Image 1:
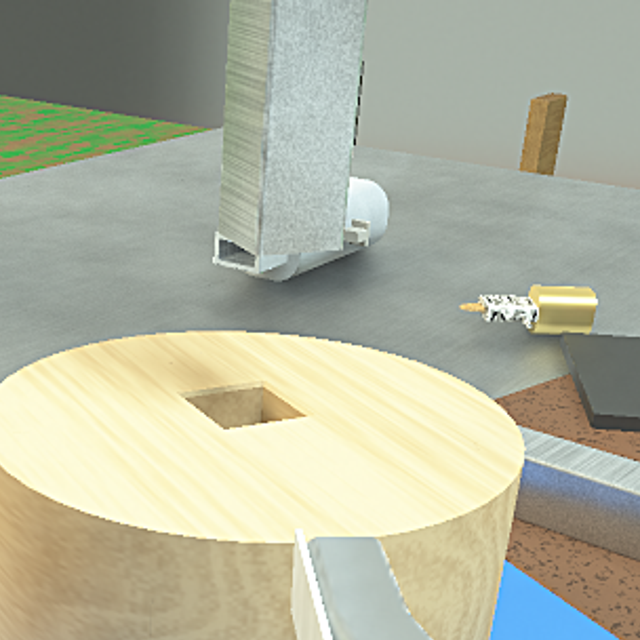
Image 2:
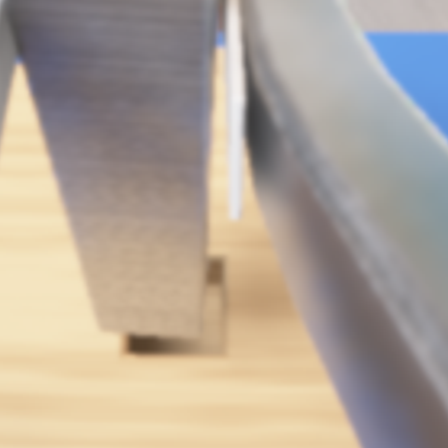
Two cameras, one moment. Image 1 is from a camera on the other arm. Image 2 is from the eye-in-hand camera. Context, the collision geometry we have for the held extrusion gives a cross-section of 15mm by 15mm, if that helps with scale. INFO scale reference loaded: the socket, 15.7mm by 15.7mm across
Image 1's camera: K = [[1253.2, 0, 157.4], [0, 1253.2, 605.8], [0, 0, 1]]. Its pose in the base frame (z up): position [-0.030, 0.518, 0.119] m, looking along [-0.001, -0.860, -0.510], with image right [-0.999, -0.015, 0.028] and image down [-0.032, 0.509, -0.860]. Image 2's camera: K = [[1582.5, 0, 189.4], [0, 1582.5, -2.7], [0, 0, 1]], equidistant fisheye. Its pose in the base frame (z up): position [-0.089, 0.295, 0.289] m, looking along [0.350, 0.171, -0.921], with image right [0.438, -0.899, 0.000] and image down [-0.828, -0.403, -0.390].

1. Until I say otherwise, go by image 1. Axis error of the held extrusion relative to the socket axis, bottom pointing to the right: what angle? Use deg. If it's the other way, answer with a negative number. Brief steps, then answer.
Bottom at [279, 240]
30 mm back along its center line: [295, 28]
If it were straight, that would be at [295, 28]
The difference has a component of 0.0 px to the left
At about 7.03 px/mm, that's 0.0 / 7.03 = 0.0 mm
Its rear end leans asin(0.0 / 30) = 0° that way
=> 0

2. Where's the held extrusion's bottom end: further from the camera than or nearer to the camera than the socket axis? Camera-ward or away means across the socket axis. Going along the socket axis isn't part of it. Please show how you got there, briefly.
Bottom at [279, 240], socket at [245, 403]
Gap along the axis ≈ 27.6 mm
Pushed straight in, it lands at [266, 407]
Its miss has a component of 2.5 px nearer to the camera
Scale that way ≈ 2.21 px/mm
Offset = 2.5 / 2.21 = 1.1 mm
=> Nearer

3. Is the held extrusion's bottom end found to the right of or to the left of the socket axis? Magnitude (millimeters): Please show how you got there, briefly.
Bottom at [279, 240], socket at [245, 403]
Gap along the axis ≈ 27.6 mm
Pushed straight in, it lands at [266, 407]
Its miss has a component of 21.2 px to the right
Scale that way ≈ 6.01 px/mm
Offset = 21.2 / 6.01 = 3.5 mm
=> Right, 3.5 mm

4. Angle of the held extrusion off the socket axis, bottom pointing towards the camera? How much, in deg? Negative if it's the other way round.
0
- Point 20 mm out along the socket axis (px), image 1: [253, 285]
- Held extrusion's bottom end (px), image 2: [153, 283]
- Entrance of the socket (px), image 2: [174, 306]
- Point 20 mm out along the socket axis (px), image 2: [173, 278]
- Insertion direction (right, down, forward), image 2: [0.00, 0.39, 0.92]
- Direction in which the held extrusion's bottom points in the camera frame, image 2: [0.00, 0.39, 0.92]
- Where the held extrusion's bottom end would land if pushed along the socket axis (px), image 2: [156, 321]

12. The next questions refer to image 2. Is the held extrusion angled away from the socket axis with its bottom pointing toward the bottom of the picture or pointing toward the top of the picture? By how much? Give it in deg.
0°
